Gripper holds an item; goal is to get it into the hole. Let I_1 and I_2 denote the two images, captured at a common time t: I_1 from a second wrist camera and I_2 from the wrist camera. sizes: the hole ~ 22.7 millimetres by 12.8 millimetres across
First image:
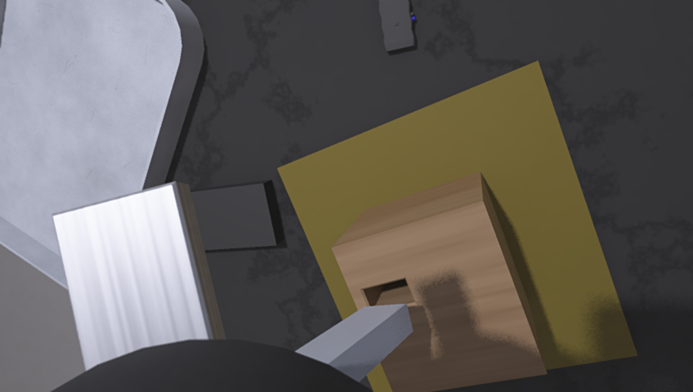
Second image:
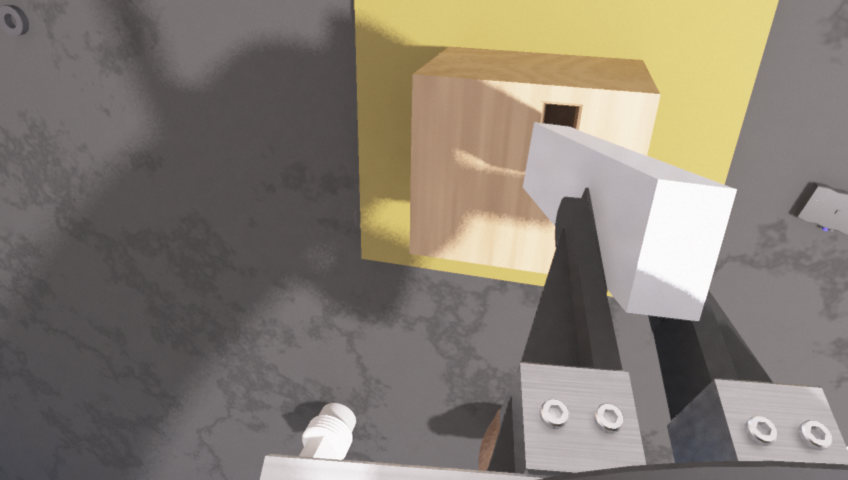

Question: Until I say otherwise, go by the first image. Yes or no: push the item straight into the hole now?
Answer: No. Swing the item's rear end 17° to the right and 2° away from the viewer, pivoting on its tip. Roll it 4° anticlockwise, as seen from its rear end. Move the item 3.5 mm to the left. Then slide it straight in.
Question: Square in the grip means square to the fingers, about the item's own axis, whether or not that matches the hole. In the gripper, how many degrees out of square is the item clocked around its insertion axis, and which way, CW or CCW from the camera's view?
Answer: 2° CW
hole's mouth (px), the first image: x=388, y=296
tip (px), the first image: x=387, y=318
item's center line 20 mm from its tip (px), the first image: x=365, y=335
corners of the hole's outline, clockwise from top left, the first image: x=362, y=290, x=404, y=279, x=414, y=303, x=371, y=313
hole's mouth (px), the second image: x=556, y=136
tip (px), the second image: x=546, y=157
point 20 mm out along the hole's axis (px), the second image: x=554, y=154
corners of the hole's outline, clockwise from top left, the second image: x=542, y=103, x=579, y=106, x=570, y=168, x=535, y=164
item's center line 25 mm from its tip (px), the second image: x=562, y=169
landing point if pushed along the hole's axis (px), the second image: x=548, y=142
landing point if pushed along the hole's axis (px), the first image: x=394, y=300
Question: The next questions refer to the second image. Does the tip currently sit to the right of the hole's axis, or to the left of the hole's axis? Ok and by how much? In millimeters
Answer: 2.4 mm left
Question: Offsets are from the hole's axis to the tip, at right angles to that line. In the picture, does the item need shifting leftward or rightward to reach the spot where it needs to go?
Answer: It needs shifting rightward.
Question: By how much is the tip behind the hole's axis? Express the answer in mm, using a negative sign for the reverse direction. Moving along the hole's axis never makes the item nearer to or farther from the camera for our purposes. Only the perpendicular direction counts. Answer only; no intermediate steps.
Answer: 2.6
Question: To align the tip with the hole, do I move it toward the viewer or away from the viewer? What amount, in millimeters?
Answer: 2.6 mm toward
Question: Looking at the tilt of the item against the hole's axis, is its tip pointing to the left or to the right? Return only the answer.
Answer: left
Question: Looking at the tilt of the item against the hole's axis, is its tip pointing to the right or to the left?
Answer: left
